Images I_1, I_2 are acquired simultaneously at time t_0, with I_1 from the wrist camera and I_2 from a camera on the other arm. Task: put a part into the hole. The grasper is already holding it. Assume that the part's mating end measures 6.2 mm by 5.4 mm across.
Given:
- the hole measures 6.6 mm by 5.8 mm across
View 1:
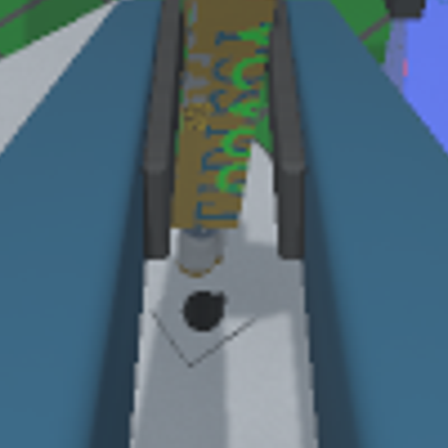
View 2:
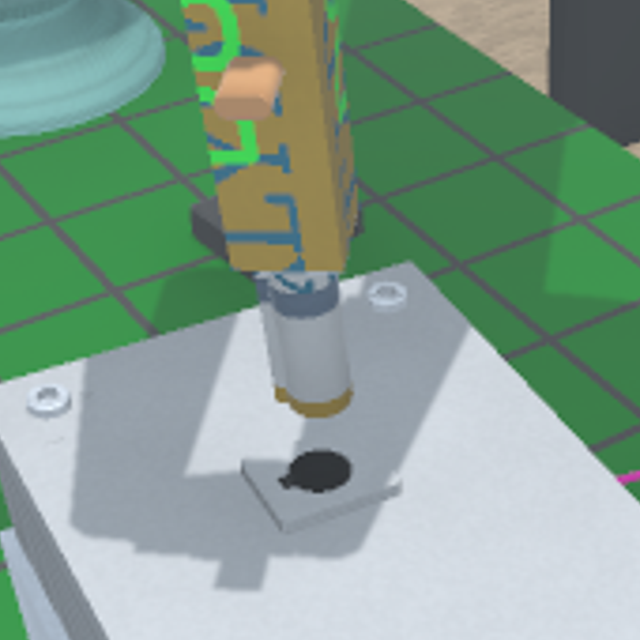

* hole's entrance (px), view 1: x=203, y=311
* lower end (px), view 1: x=195, y=259
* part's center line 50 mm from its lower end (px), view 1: x=225, y=18
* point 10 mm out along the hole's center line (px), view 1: x=204, y=276
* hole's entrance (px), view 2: x=319, y=470
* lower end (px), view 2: x=320, y=398
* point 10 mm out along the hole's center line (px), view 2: x=311, y=378
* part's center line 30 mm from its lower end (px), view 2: x=269, y=50
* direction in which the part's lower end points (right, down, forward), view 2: [0.04, 0.68, 0.73]
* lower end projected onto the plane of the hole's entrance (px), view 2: x=328, y=490
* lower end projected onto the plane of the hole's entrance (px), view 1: x=194, y=294
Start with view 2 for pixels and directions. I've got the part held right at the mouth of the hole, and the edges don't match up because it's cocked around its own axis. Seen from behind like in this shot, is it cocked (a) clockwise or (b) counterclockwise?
a
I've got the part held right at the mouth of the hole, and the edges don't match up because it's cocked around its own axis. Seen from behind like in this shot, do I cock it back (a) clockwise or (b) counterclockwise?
b
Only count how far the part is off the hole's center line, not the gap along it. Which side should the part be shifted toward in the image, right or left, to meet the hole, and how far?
Left, 0.6 mm
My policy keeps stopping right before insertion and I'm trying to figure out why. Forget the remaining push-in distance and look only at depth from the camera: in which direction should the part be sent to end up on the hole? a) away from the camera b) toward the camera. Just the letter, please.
a
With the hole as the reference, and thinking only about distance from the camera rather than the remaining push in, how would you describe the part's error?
Closer to the camera than the target
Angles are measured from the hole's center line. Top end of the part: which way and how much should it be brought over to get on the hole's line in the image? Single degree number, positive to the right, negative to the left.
3°
